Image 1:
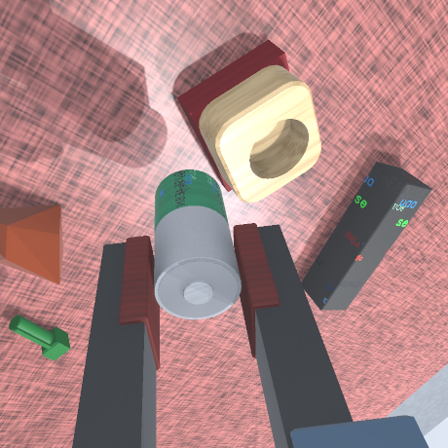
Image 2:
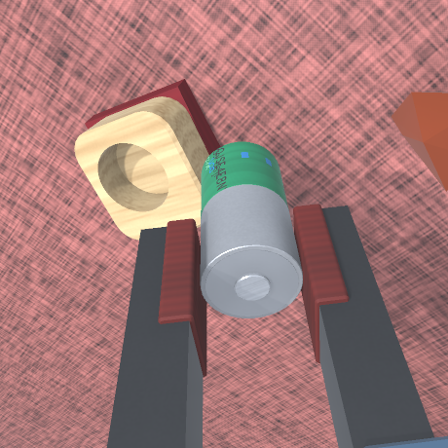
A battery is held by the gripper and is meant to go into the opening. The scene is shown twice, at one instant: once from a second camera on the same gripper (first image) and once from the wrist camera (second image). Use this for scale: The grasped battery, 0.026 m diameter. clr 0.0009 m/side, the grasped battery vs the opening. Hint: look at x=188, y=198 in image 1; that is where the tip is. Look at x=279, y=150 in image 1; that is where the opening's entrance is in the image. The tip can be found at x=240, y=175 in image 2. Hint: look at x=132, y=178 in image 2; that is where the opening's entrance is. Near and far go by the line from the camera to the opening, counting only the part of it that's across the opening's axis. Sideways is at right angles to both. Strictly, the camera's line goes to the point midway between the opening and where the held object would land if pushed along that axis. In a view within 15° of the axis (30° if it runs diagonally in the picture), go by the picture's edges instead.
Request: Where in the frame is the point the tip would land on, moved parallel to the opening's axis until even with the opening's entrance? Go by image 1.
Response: x=184, y=192
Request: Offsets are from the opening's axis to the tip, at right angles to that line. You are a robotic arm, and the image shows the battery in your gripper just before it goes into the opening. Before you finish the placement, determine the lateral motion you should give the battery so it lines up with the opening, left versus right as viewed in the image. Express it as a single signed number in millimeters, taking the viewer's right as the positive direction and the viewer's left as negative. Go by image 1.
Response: +39.7 mm
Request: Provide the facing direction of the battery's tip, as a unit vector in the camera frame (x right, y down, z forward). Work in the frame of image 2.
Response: [-0.08, -0.61, 0.79]
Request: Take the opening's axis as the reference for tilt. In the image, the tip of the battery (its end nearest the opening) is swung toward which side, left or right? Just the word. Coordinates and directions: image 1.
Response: right
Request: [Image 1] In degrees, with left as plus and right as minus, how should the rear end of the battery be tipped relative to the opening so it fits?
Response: -12.1°
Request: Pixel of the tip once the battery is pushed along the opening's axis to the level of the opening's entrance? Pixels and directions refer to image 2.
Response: x=244, y=169
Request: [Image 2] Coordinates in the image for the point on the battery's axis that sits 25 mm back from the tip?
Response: x=245, y=223
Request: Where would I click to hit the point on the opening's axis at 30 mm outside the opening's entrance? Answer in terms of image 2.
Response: x=89, y=222
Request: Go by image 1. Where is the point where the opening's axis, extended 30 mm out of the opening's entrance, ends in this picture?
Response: x=322, y=192
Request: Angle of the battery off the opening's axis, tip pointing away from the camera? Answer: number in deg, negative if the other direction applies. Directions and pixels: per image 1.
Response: +16.1
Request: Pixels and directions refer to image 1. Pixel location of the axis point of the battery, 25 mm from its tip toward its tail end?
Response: x=192, y=238
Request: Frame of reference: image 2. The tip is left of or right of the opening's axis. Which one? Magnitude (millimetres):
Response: 27.9 mm right
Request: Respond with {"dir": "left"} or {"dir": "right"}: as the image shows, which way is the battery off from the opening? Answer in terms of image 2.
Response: {"dir": "right"}
